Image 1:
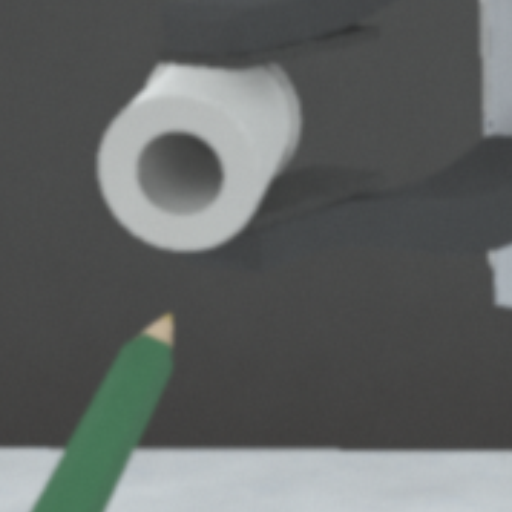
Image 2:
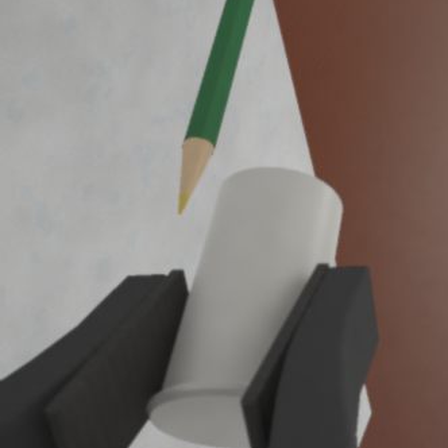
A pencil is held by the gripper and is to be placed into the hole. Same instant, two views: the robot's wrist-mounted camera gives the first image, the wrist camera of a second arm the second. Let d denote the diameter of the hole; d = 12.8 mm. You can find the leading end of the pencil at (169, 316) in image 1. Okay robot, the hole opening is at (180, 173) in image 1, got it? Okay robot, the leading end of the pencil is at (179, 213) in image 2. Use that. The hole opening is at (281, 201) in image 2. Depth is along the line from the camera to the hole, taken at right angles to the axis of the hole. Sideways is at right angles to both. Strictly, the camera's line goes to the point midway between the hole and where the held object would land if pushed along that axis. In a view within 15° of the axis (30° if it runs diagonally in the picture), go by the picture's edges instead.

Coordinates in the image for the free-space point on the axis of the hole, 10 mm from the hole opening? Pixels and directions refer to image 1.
(168, 188)

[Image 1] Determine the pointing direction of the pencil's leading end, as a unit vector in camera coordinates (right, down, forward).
[-0.07, -0.38, 0.92]

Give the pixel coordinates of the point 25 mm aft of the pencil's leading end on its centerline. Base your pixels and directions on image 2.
(205, 121)

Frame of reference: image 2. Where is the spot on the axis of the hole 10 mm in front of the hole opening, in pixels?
(290, 162)

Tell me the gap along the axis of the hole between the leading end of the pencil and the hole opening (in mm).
0.5

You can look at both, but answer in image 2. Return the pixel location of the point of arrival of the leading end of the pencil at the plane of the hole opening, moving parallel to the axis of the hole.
(179, 215)

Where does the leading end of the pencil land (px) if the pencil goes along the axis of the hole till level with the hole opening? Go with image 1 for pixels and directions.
(169, 315)

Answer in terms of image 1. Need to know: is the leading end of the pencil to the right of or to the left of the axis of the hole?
Left

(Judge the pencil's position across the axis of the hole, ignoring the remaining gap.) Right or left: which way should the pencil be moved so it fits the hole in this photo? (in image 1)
right

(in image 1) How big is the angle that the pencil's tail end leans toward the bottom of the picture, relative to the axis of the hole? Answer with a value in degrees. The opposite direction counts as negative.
1.6

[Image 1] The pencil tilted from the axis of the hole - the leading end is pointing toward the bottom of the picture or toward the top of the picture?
Up

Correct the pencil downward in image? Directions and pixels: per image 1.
No

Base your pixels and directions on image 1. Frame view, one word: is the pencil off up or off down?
down

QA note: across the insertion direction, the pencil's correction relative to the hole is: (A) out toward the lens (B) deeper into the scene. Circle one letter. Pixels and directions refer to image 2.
A

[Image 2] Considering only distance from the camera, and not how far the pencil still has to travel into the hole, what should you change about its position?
Move it closer to the camera
